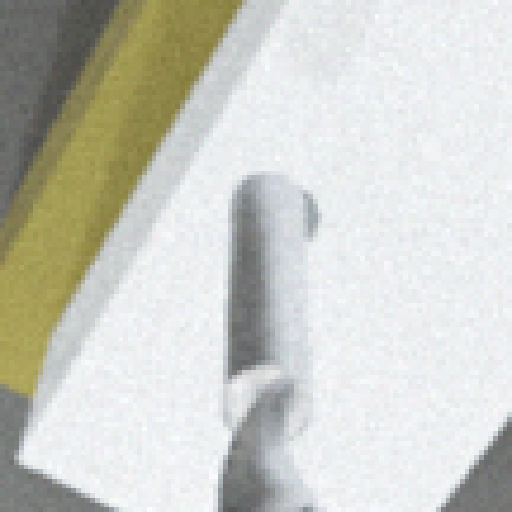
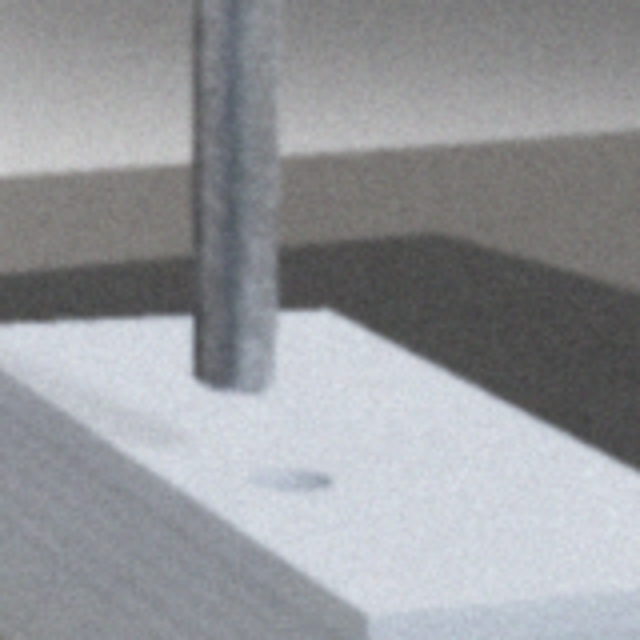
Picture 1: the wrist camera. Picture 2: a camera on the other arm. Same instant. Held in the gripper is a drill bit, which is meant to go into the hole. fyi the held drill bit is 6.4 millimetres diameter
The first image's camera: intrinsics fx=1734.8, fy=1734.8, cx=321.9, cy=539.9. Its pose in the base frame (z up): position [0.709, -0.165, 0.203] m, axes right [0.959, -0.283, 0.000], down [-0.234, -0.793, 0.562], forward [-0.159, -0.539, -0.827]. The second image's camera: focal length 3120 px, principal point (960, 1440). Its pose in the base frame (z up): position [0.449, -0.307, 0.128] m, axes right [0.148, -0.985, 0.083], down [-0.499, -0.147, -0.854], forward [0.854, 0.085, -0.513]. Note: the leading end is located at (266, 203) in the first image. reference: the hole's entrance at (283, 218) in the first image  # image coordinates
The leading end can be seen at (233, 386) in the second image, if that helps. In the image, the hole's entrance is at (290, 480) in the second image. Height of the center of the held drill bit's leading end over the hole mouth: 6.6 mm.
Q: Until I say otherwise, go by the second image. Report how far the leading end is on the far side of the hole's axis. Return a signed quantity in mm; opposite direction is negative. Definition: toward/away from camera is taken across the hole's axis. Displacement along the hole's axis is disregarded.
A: 1.5
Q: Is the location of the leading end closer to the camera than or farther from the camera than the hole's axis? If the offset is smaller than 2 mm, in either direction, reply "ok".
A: ok
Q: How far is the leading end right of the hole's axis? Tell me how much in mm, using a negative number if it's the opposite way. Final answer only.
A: -4.1
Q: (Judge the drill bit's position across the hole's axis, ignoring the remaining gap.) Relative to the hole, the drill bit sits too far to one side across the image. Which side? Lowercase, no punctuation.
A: left
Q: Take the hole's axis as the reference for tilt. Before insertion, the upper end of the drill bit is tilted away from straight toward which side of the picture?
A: Right
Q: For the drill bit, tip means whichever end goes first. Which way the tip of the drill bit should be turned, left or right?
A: It should be turned to the right.
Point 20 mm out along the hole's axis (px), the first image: (278, 323)
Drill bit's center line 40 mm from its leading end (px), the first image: (267, 474)
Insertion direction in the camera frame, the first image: [0.00, -0.56, 0.83]
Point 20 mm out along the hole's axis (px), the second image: (283, 210)
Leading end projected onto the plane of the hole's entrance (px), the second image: (236, 473)
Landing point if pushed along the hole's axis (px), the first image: (268, 172)
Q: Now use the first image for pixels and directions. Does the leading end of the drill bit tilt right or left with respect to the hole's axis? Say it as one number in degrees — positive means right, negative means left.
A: -2
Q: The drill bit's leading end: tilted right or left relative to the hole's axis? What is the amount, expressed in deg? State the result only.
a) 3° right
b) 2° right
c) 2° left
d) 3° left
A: c
